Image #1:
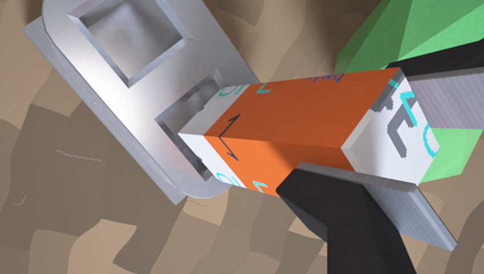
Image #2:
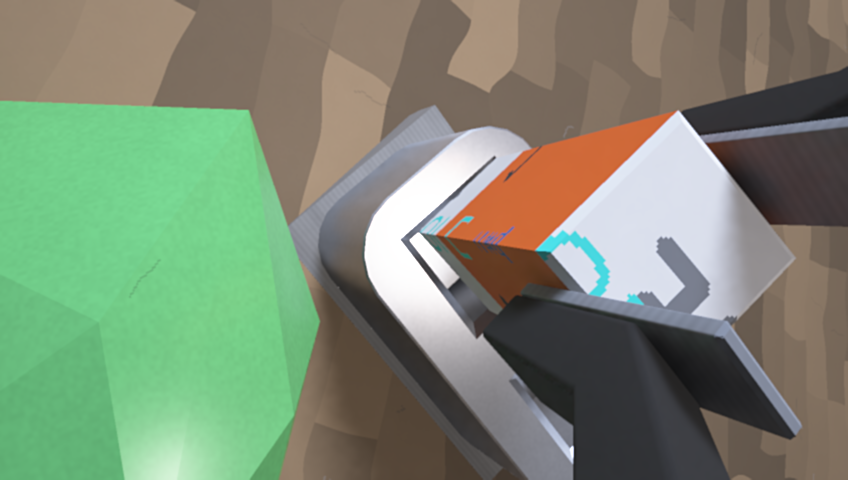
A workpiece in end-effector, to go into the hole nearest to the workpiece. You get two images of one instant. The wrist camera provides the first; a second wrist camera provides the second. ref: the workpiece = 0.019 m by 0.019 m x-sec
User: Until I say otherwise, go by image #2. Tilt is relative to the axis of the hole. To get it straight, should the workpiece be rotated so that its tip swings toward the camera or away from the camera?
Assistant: Toward the camera

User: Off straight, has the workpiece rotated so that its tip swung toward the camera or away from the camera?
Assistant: Away from the camera

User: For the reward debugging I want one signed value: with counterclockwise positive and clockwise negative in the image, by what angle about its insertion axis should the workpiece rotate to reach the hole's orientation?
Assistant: -3.7°

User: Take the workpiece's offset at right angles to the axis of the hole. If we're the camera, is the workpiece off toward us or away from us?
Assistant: toward us

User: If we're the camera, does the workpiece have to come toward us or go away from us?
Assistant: away from us

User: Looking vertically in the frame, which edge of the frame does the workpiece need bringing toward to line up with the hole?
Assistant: The bottom edge
